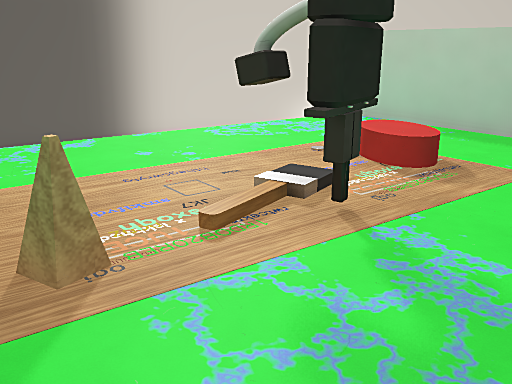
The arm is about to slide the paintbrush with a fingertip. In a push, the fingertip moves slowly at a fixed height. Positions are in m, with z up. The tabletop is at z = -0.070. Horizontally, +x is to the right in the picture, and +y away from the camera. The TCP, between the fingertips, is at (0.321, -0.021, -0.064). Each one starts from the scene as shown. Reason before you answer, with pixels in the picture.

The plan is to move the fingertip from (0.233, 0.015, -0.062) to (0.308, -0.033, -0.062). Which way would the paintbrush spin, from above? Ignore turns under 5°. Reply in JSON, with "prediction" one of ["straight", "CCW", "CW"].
Center of mass: (279, 187)
Path: (236, 185) to (325, 202)
Looking along the push, its line passes 0.022 m right of the center of mass.
Pushing on the right turns it counterclockwise.
Answer: {"prediction": "CCW"}

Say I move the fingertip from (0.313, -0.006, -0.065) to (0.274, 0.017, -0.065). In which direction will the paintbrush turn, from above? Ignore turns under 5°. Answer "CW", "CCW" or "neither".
Center of mass: (279, 187)
Path: (326, 196) to (280, 188)
Looking along the push, its line passes 0.001 m right of the center of mass.
That leaves almost no lever to turn it.
Answer: neither

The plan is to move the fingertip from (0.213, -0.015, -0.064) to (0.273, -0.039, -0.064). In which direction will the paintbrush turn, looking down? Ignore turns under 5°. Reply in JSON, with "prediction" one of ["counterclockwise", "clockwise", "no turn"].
Center of mass: (279, 187)
Path: (210, 196) to (282, 205)
Looking along the push, its line passes 0.051 m right of the center of mass.
Pushing on the right turns it counterclockwise.
Answer: {"prediction": "counterclockwise"}

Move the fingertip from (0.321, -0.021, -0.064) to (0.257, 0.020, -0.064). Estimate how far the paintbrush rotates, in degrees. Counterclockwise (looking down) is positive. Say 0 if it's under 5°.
Center of mass: (279, 187)
Path: (339, 200) to (261, 186)
Looking along the push, its line passes 0.006 m left of the center of mass.
Pushing on the left turns it clockwise.
Answer: -13

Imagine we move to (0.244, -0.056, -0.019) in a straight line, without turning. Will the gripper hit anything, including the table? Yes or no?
Path of the gripper's tip: (339, 200) to (246, 154)
Height above the table: 0.006 m to 0.051 m
Nothing is in the way.
Answer: No

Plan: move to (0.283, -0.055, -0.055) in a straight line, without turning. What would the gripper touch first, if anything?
Path of the gripper's tip: (339, 200) to (296, 201)
Height above the table: 0.006 m to 0.015 m
Nothing is in the way.
Answer: Nothing

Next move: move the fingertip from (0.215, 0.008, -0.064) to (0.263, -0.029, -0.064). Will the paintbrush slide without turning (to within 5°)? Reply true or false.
Center of mass: (279, 187)
Path: (215, 189) to (269, 202)
Looking along the push, its line passes 0.042 m right of the center of mass.
Pushing on the right turns it counterclockwise.
Answer: false

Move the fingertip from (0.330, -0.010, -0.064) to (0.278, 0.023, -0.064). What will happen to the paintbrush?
Center of mass: (279, 187)
Path: (346, 195) to (284, 185)
Looking along the push, its line passes 0.009 m right of the center of mass.
Pushing on the right turns it counterclockwise.
Answer: It slides, and turns counterclockwise by about 15° (seen from above).
